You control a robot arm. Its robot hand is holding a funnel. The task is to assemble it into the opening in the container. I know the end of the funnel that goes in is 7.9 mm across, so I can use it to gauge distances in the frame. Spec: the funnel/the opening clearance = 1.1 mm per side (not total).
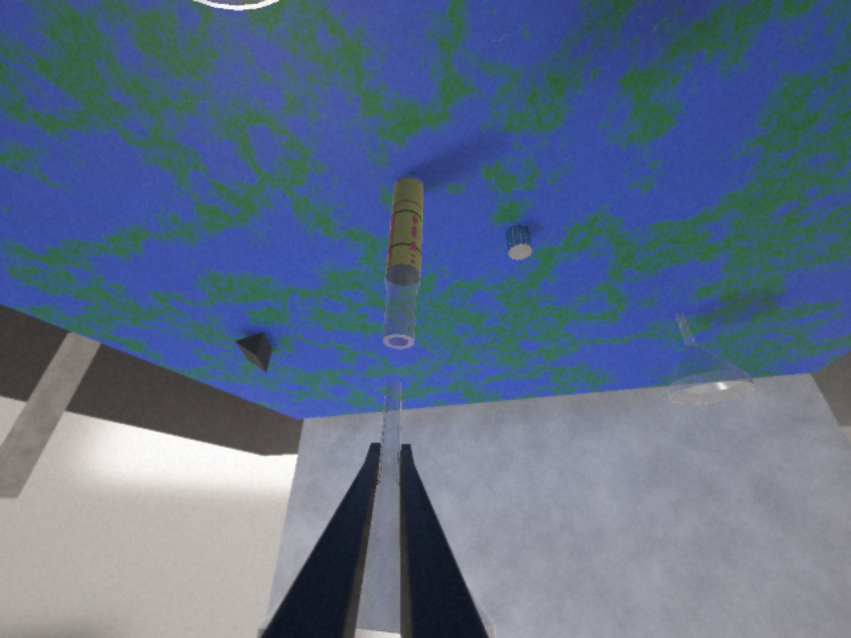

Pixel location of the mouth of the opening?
(398, 341)

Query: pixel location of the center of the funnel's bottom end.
(394, 383)

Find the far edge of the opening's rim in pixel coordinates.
(398, 346)

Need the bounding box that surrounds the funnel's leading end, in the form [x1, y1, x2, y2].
[386, 379, 401, 387]

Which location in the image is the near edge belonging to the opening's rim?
(398, 337)

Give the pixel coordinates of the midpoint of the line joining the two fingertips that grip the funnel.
(390, 454)

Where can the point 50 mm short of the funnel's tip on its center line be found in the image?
(386, 518)

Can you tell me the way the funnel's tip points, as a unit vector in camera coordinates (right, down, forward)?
[-0.01, -0.77, 0.64]

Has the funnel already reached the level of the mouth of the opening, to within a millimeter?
no

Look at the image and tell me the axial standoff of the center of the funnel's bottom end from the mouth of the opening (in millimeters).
28.9 mm

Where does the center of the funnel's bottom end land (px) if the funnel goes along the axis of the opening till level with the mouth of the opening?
(398, 323)

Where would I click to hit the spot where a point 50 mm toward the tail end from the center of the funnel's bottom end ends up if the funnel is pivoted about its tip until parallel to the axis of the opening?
(384, 521)

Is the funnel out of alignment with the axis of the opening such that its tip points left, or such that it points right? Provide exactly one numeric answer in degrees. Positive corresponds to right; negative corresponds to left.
-0.5

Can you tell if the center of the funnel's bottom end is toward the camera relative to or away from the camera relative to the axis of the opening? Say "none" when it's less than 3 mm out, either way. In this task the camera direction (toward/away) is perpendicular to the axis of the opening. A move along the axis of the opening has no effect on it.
toward

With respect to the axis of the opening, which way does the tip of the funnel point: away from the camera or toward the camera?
away

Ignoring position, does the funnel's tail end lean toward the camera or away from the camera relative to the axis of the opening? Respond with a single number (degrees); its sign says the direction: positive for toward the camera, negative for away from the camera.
10.3

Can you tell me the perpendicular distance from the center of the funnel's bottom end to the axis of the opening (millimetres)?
18.5 mm
